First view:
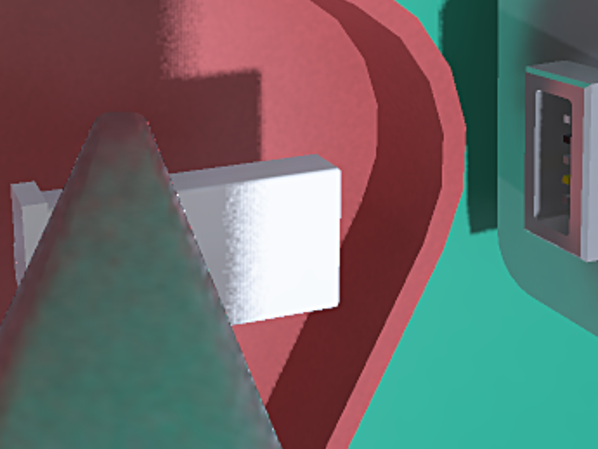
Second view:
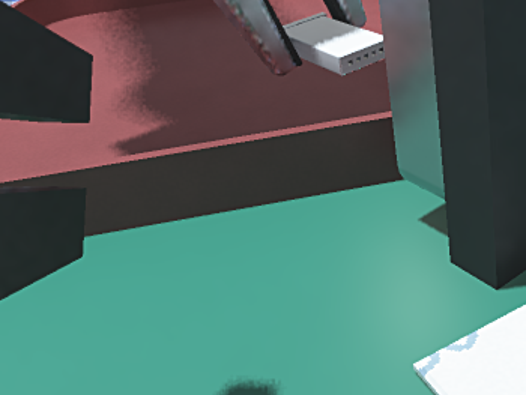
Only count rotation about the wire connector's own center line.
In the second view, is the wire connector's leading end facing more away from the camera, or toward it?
toward
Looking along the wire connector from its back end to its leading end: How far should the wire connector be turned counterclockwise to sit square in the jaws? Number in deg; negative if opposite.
-11
